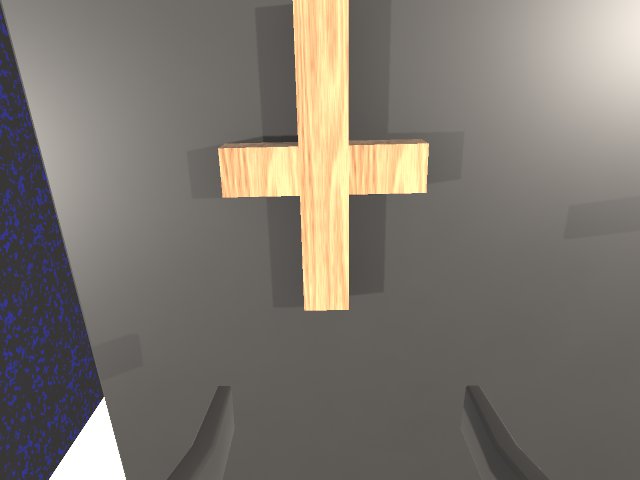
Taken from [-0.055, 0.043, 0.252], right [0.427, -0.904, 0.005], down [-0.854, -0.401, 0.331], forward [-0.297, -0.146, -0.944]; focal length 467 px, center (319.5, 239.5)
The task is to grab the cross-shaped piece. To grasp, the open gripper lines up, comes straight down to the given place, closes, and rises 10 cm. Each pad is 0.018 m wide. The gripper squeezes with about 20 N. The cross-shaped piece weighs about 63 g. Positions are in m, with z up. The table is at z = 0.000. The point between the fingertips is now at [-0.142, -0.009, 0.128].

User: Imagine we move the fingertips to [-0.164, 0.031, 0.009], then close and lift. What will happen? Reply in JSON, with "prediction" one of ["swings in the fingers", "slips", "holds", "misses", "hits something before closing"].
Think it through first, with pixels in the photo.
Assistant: Open fingertips: [188, 272] and [320, 272]
Their height above the table: 0.009 m
Way in: a finger hits the cross-shaped piece at [327, 292].
Answer: {"prediction": "hits something before closing"}
